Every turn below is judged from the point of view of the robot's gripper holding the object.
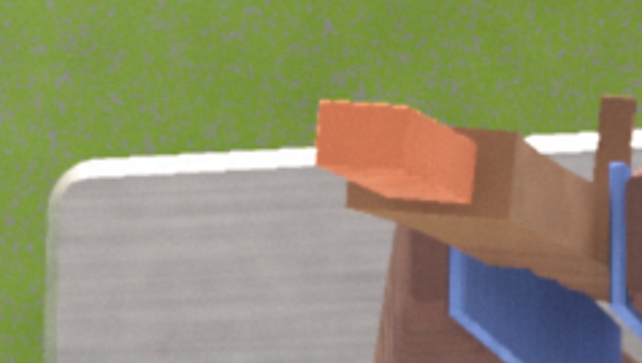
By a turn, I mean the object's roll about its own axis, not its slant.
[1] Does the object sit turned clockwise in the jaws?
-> No
